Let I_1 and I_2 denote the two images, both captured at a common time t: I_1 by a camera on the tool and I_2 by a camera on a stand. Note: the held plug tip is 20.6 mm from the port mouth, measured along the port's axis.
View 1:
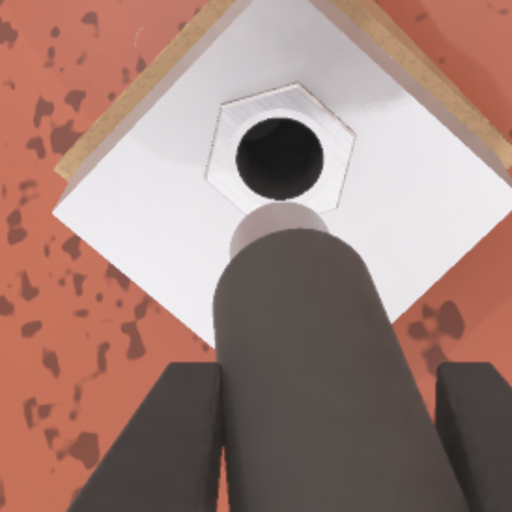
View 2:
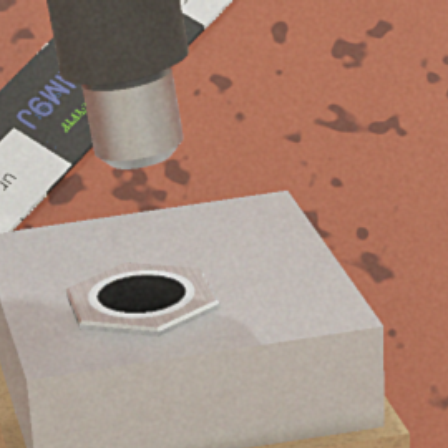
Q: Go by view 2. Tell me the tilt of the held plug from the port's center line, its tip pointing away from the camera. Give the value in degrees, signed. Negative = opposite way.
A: -5
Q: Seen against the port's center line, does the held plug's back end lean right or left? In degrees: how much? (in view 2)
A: 6° left
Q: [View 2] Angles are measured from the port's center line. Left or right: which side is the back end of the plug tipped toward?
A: Left
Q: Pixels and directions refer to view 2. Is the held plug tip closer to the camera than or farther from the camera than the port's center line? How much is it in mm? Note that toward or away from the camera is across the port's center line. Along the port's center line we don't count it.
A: 1.8 mm farther
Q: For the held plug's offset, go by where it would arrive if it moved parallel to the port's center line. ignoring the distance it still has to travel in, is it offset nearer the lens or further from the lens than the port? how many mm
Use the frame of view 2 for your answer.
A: further from the lens, 1.8 mm
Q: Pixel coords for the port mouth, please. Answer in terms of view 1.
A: [279, 159]
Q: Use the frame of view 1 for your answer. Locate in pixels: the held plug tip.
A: [278, 241]
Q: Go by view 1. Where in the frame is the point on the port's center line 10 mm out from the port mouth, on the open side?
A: [279, 188]
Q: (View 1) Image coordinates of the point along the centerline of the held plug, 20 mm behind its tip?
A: [302, 336]
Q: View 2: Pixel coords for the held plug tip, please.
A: [141, 157]
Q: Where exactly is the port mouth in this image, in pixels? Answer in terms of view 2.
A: [141, 293]
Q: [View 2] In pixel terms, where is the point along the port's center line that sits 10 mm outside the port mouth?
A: [137, 231]
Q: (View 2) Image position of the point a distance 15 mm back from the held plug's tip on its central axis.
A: [123, 56]
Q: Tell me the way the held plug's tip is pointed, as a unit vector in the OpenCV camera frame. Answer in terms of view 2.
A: [0.21, 0.90, 0.39]
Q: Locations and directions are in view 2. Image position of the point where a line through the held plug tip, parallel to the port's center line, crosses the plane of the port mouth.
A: [149, 287]
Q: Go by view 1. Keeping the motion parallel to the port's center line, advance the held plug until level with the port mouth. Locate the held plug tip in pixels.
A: [280, 173]
